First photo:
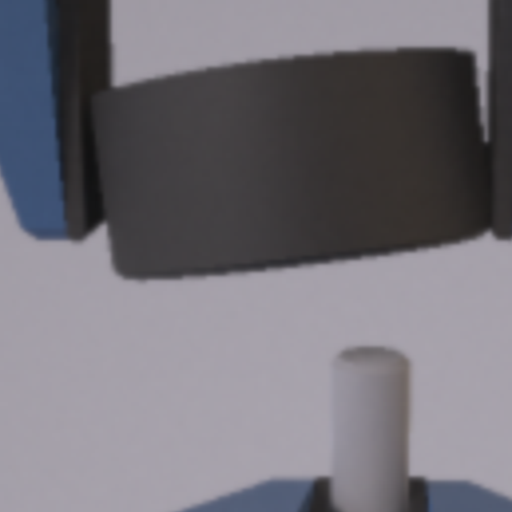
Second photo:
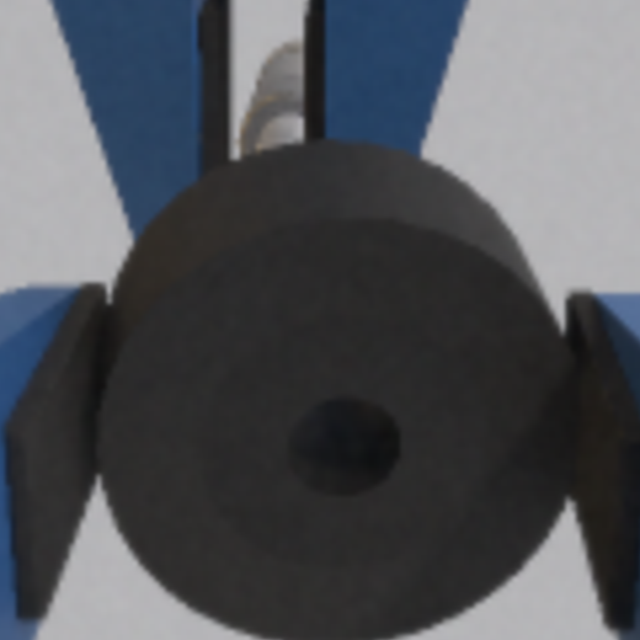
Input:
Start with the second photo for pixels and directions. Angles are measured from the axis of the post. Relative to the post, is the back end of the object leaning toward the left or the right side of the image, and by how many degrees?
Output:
Toward the right side, 8 degrees

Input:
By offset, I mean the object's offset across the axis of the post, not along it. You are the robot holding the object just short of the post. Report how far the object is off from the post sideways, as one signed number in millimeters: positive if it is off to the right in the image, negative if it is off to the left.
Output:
+6.0 mm

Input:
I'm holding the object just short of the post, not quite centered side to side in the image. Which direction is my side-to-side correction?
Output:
Leftward.

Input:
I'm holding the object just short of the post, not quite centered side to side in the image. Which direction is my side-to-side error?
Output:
Rightward.

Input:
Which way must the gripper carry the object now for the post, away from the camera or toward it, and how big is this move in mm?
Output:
Away from the camera, 1.0 mm.

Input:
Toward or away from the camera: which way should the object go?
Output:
Away from the camera

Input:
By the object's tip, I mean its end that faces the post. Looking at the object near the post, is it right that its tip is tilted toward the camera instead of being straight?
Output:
Yes
